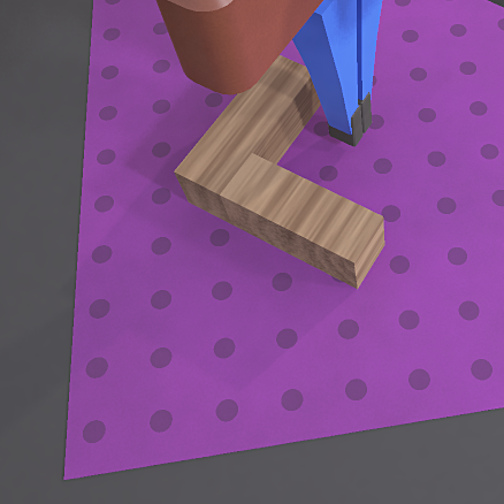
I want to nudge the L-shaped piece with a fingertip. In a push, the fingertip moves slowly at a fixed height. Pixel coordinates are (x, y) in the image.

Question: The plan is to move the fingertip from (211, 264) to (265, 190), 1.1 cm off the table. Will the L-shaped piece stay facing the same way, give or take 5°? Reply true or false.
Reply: true

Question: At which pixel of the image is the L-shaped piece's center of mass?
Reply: (275, 173)

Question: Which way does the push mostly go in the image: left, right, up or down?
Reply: up
